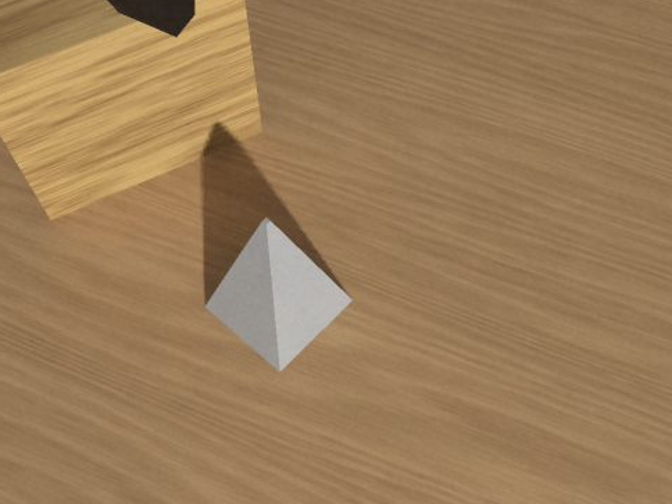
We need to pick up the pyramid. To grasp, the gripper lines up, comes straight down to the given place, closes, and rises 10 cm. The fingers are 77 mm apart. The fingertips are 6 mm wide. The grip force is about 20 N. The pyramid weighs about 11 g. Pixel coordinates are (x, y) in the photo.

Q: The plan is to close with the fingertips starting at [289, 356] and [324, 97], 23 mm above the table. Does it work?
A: No
